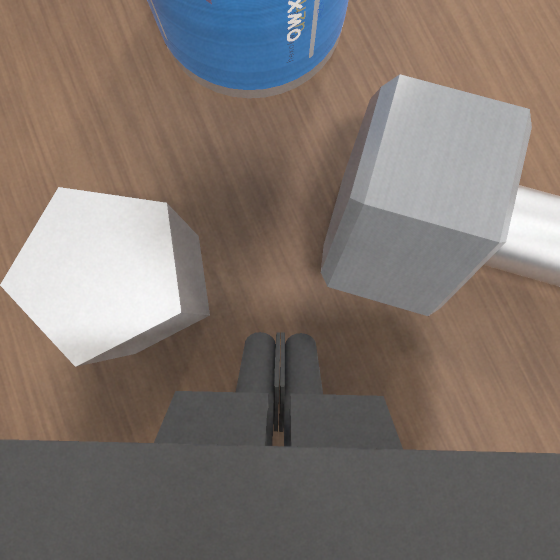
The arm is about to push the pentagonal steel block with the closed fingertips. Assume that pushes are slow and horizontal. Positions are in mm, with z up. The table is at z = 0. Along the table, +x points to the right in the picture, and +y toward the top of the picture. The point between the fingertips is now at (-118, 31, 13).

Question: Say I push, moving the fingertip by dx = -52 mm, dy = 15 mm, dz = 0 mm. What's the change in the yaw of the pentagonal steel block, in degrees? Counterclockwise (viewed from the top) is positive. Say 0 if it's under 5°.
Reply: -21

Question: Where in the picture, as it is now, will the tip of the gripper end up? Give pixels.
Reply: (119, 305)

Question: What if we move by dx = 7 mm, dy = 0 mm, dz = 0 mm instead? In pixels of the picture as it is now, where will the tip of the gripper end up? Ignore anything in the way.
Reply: (303, 352)
